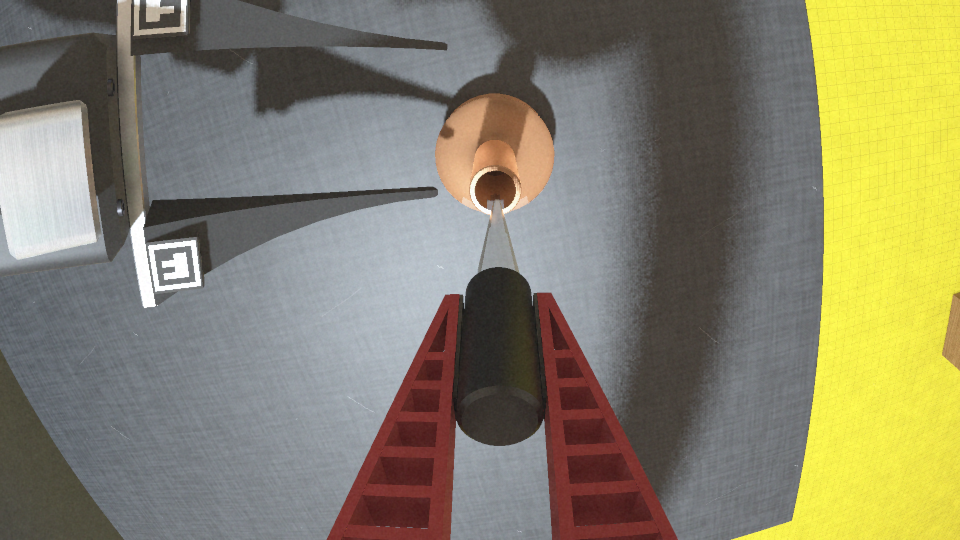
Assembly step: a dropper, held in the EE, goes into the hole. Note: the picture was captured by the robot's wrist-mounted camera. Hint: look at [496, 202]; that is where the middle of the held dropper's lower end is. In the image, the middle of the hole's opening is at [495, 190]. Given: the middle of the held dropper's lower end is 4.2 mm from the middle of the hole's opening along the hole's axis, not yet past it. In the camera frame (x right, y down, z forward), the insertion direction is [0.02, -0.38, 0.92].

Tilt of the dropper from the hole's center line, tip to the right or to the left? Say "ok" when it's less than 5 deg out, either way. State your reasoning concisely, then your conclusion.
Tip at [496, 202]
50 mm back along its center line: [498, 289]
If it were straight, that would be at [498, 261]
The difference has a component of 0.4 px to the right
At about 4.35 px/mm, that's 0.4 / 4.35 = 0.1 mm
Its tail end leans asin(0.1 / 50) = 0° that way
Answer: ok

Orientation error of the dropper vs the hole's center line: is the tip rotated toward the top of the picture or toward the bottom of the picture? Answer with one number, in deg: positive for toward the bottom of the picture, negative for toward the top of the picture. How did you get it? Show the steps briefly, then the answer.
Tip at [496, 202]
50 mm back along its center line: [498, 289]
If it were straight, that would be at [498, 261]
The difference has a component of 28.2 px toward the bottom of the picture
At about 4.0 px/mm, that's 28.2 / 4.0 = 7.0 mm
Its tail end leans asin(7.0 / 50) = 8° that way, so its tip points toward the top of the picture
Answer: -8

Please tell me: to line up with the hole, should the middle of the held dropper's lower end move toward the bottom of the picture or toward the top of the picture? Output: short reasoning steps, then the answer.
Tip at [496, 202], hole at [495, 190]
Gap along the axis ≈ 4.2 mm
Pushed straight in, it lands at [496, 199]
Its miss has a component of 8.4 px toward the bottom of the picture
Scale that way ≈ 3.01 px/mm
Offset = 8.4 / 3.01 = 2.8 mm
Answer: Up
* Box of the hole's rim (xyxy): [474, 170, 515, 210]
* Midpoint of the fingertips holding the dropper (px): [498, 305]
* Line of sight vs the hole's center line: 14 deg
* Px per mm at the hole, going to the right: 3.1
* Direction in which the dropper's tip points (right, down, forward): [0.02, -0.51, 0.86]
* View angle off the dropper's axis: 24 deg
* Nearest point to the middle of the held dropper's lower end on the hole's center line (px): [495, 194]
